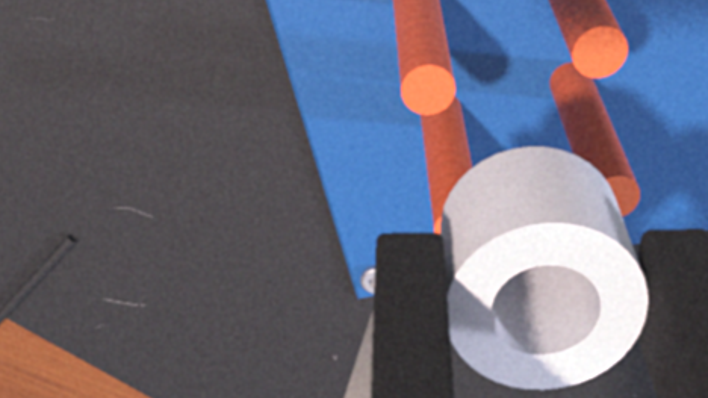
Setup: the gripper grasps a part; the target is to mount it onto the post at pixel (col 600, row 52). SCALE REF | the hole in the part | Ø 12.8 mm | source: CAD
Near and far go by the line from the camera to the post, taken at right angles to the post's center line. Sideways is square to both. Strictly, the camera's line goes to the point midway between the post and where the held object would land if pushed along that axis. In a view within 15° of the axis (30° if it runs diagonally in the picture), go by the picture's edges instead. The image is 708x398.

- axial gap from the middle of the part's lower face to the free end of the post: 29.2 mm
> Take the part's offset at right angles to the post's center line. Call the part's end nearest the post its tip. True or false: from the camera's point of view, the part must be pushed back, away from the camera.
False
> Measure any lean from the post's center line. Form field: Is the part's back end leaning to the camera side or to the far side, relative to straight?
The back end leans 4° to the camera side.
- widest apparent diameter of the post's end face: 57 px
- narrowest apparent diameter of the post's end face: 49 px
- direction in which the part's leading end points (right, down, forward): [0.01, -0.56, 0.83]
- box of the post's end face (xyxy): [572, 26, 627, 77]
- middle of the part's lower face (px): (528, 226)
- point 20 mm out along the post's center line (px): (629, 116)
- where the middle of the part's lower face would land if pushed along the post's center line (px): (502, 120)
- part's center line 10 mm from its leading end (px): (536, 267)
